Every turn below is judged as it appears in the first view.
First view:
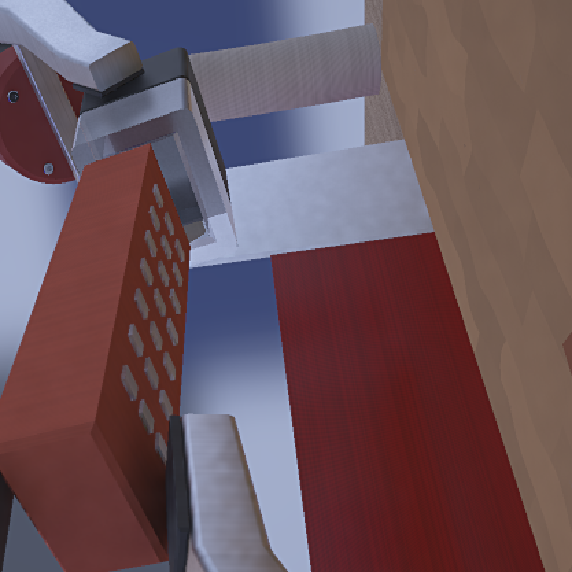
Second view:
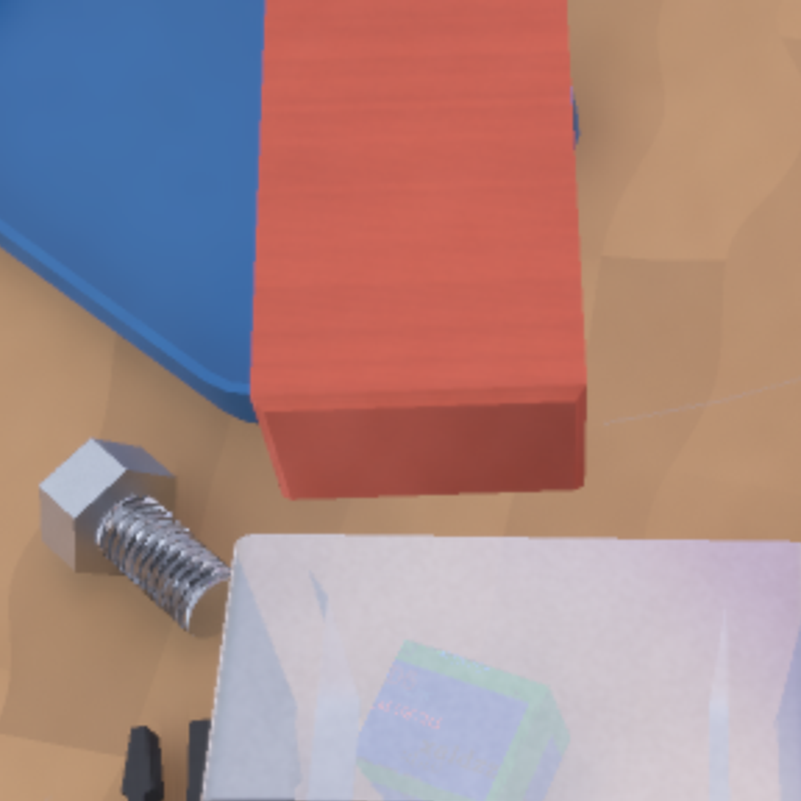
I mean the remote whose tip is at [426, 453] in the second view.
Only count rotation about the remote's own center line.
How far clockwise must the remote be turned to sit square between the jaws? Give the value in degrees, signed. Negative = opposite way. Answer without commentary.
23
